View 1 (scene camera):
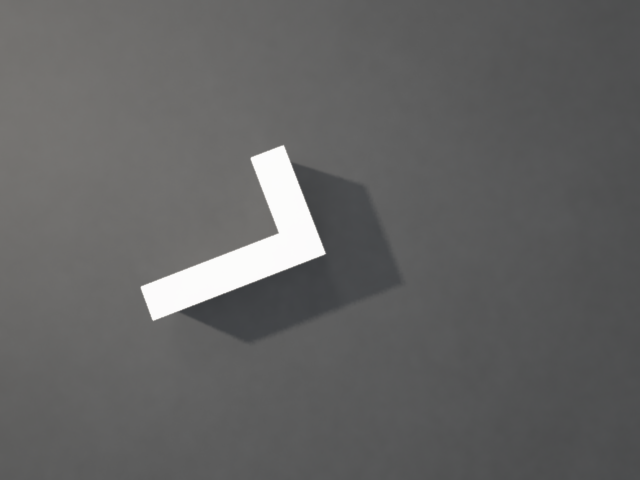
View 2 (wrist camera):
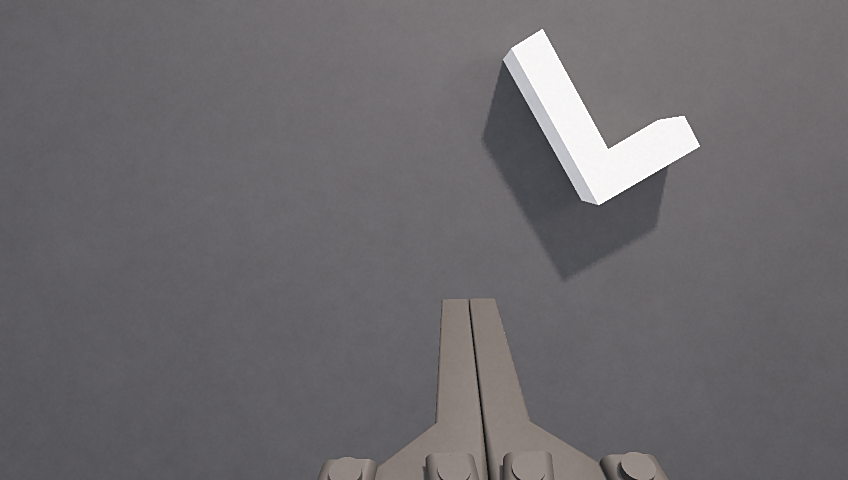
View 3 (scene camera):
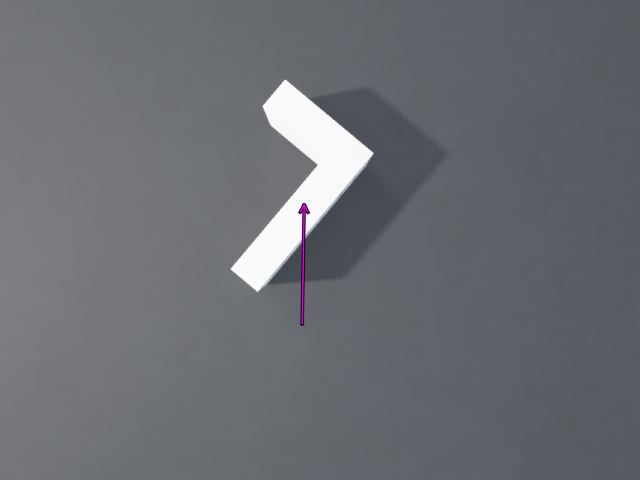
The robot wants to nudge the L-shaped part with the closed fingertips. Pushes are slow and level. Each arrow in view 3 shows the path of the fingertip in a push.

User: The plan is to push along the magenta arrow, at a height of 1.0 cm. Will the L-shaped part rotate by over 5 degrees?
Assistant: Yes
